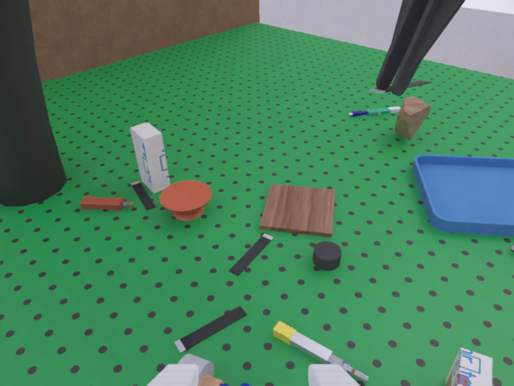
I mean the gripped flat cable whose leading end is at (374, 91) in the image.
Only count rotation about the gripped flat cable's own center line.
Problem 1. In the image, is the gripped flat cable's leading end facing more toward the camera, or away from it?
Toward
